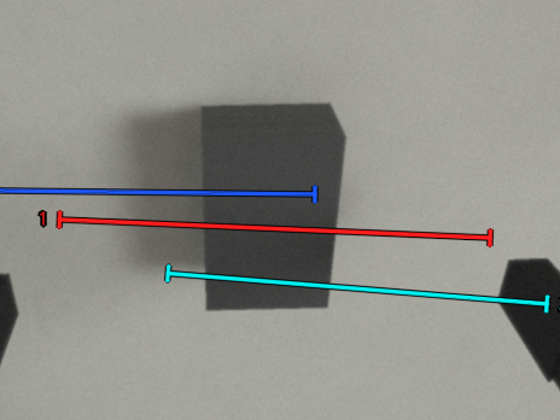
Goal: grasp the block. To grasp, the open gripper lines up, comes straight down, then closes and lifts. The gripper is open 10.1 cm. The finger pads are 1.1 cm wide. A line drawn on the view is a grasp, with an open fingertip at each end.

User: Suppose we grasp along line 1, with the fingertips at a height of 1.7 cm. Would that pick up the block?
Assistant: Yes
